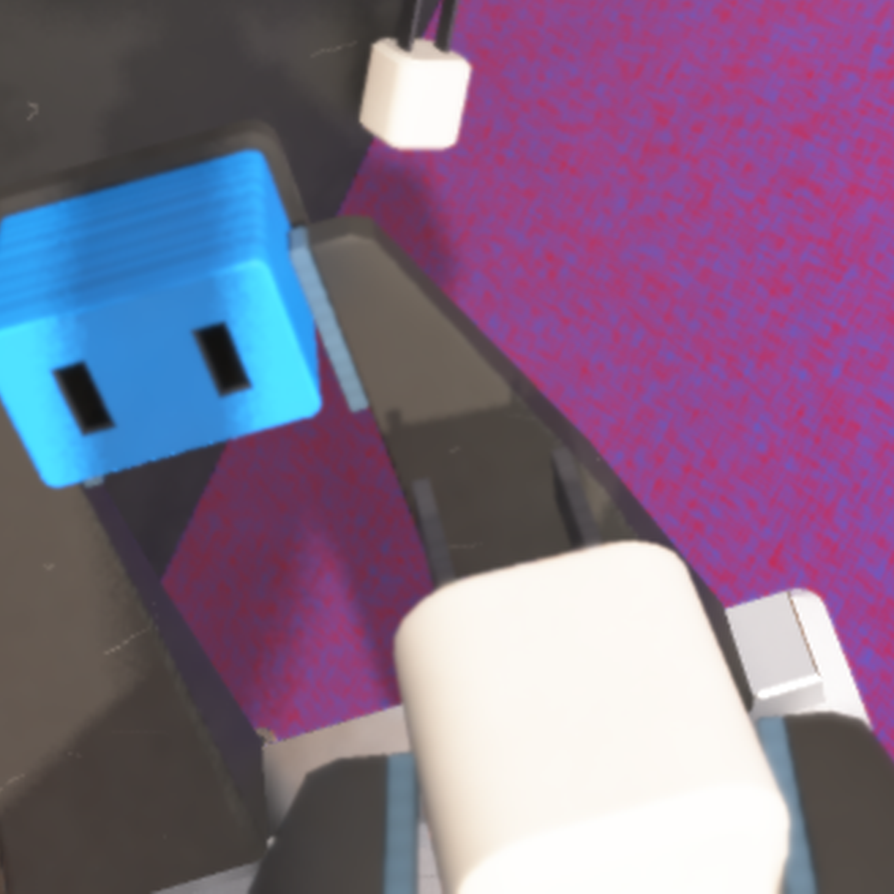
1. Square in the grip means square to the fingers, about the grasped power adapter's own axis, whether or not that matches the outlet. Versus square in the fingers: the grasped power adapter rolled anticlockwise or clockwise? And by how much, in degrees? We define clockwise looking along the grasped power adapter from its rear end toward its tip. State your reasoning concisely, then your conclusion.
Across its tip, its midline runs from [414, 503] to [568, 468]
Square in the fingers, that would run from [414, 504] to [567, 467]
So it's rolled about 1° clockwise
So: 1° clockwise
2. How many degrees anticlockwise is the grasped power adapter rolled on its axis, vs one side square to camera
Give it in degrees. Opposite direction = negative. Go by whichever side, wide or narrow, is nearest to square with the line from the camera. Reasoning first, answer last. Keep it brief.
Across its tip, its midline runs from [414, 503] to [568, 468]
Square to the camera, that would run from [416, 511] to [566, 460]
So it's rolled about 8° clockwise
So: -8
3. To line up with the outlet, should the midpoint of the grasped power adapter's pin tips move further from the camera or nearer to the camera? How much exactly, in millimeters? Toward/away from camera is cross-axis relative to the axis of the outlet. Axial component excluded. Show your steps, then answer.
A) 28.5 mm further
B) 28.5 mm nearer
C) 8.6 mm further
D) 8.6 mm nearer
Tip at [491, 485], outlet at [153, 379]
Gap along the axis ≈ 9.2 mm
Pushed straight in, it lands at [479, 421]
Its miss has a component of 74.0 px further from the camera
Scale that way ≈ 8.63 px/mm
Offset = 74.0 / 8.63 = 8.6 mm
So: D
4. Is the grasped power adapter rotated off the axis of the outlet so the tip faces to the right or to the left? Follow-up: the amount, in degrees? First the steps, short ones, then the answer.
Tip at [491, 485]
30 mm back along its center line: [578, 762]
If it were straight, that would be at [543, 748]
The difference has a component of 35.7 px to the right
At about 13.11 px/mm, that's 35.7 / 13.11 = 2.7 mm
Its rear end leans asin(2.7 / 30) = 5° that way, so its tip points to the left
So: 5° left
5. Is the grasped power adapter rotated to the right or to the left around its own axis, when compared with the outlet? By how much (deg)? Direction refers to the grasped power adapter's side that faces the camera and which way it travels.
9° right
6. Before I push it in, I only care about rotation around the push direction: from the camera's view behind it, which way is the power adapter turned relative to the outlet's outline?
Clockwise
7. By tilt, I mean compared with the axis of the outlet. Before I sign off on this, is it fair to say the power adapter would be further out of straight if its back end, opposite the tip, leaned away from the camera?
Yes
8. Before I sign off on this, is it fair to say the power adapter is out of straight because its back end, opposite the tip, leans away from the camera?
Yes
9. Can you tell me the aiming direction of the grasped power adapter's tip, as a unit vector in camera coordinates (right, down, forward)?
[-0.28, -0.56, 0.78]
